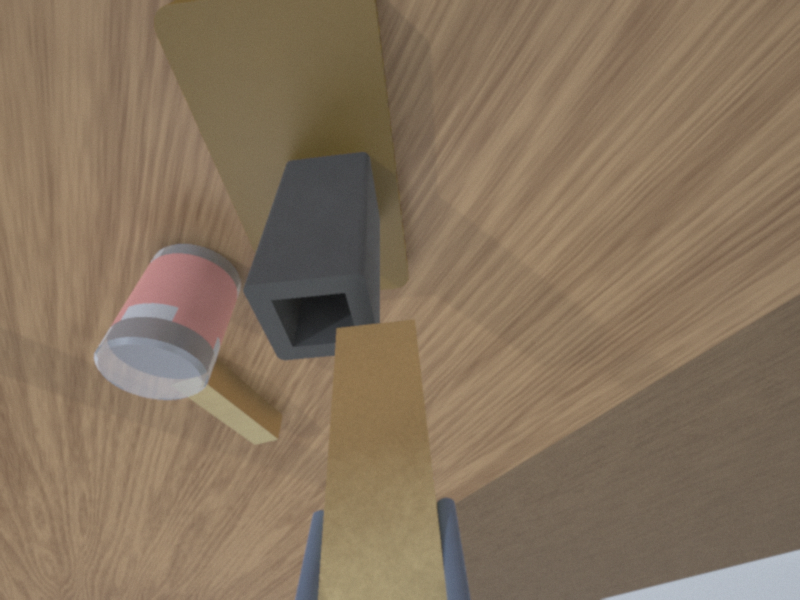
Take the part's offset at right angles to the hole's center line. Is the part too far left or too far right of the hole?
right
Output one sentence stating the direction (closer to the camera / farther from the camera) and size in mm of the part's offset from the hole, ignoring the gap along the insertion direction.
The part is 3.3 mm closer to the camera.
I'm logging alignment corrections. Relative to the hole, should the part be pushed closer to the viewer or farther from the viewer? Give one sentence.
It should be pushed farther from the viewer.
